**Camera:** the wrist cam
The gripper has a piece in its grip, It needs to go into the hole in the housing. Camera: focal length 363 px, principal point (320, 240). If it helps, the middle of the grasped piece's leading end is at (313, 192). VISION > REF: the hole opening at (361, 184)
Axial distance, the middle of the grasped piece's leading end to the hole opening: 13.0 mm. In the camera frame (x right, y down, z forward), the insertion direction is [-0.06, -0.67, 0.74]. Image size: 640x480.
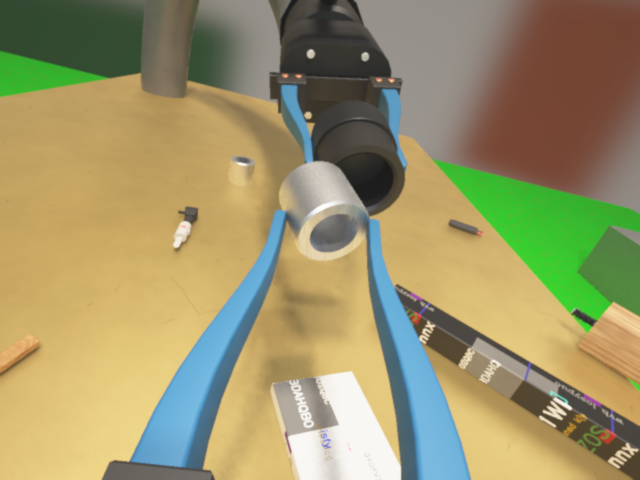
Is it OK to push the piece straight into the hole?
No. Swing the piece's back end 13 degrees left and 4 degrees toward the camera, pivoting on its leading end. Shift the piece 19.4 mm right and 9.8 mm away from the camera. Then guide it straight in.
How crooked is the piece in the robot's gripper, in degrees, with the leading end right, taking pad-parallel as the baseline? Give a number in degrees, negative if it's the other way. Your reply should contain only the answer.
-22
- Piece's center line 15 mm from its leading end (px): (325, 217)
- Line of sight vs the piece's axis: 40 degrees
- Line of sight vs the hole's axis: 35 degrees
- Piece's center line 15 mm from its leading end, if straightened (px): (315, 217)
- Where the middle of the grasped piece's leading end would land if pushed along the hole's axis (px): (311, 173)
